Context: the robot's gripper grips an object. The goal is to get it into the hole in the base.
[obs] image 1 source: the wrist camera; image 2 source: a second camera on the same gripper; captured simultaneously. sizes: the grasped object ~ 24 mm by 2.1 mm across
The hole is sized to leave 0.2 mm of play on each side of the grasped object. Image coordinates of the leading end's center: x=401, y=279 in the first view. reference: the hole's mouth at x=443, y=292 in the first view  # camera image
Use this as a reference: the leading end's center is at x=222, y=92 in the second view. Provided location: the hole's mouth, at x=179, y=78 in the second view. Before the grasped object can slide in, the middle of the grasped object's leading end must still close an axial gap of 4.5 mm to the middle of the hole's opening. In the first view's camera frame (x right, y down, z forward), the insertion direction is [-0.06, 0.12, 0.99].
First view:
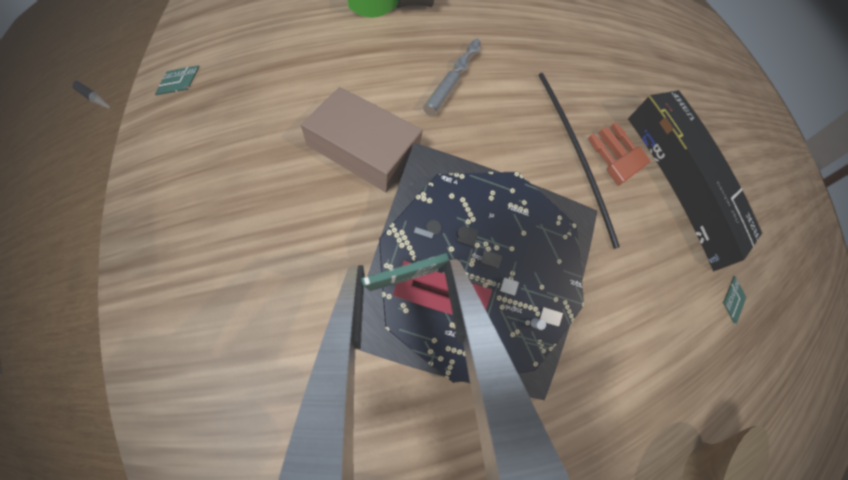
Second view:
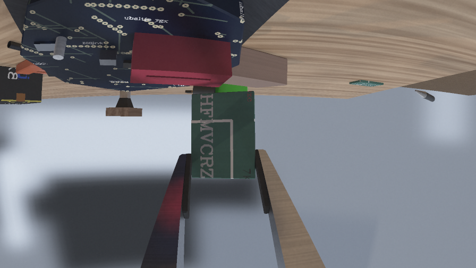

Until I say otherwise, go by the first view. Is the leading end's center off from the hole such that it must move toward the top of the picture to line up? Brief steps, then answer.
Leading end at x=401, y=279, hole at x=443, y=292
Gap along the axis ≈ 4.5 mm
Pushed straight in, it lands at x=401, y=279
Its miss has a component of 13.5 px toward the top of the picture
Scale that way ≈ 2.67 px/mm
Offset = 13.5 / 2.67 = 5.1 mm
Answer: no
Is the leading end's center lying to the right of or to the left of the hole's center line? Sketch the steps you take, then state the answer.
Leading end at x=401, y=279, hole at x=443, y=292
Gap along the axis ≈ 4.5 mm
Pushed straight in, it lands at x=401, y=279
Its miss has a component of 41.7 px to the left
Scale that way ≈ 2.67 px/mm
Offset = 41.7 / 2.67 = 15.6 mm
Answer: left
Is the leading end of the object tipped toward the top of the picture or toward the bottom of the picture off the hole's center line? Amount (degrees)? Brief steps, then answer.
Leading end at x=401, y=279
30 mm back along its center line: x=405, y=270
If it were straight, that would be at x=400, y=278
The difference has a component of 8.6 px toward the top of the picture
At about 3.68 px/mm, that's 8.6 / 3.68 = 2.3 mm
Its rear end leans asin(2.3 / 30) = 4° that way, so its leading end points toward the bottom of the picture
Answer: 4 deg down
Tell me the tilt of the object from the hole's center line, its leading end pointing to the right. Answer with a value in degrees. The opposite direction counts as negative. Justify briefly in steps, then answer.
Leading end at x=401, y=279
30 mm back along its center line: x=405, y=270
If it were straight, that would be at x=400, y=278
The difference has a component of 5.2 px to the right
At about 3.69 px/mm, that's 5.2 / 3.69 = 1.4 mm
Its rear end leans asin(1.4 / 30) = 3° that way, so its leading end points to the left
Answer: -3
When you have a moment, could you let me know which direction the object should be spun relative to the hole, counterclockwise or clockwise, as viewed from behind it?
Clockwise
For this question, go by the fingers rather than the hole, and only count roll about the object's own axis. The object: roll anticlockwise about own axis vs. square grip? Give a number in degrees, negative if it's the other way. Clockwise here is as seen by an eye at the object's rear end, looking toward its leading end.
+14
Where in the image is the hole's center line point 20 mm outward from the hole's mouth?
x=450, y=294
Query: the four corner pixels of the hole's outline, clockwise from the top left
x=413, y=279, x=474, y=299, x=472, y=305, x=411, y=286
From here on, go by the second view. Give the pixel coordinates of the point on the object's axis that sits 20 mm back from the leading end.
x=222, y=145
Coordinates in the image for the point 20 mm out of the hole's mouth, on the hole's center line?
x=180, y=133
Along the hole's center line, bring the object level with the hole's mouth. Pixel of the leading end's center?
x=221, y=81
